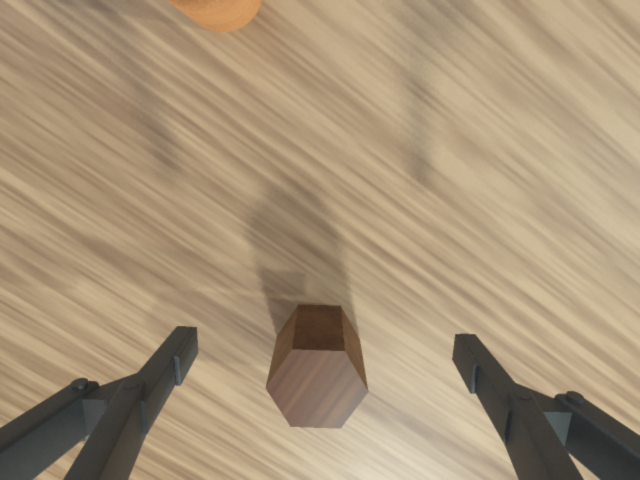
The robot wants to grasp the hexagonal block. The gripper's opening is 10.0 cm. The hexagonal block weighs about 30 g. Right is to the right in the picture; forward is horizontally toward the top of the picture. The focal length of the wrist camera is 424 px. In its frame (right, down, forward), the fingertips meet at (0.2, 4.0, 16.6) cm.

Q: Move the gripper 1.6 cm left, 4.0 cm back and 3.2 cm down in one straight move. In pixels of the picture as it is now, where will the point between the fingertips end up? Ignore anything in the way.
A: (292, 381)

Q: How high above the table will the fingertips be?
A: 1.3 cm

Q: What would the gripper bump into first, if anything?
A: Nothing

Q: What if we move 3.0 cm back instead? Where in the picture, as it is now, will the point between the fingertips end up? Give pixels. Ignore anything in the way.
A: (325, 409)
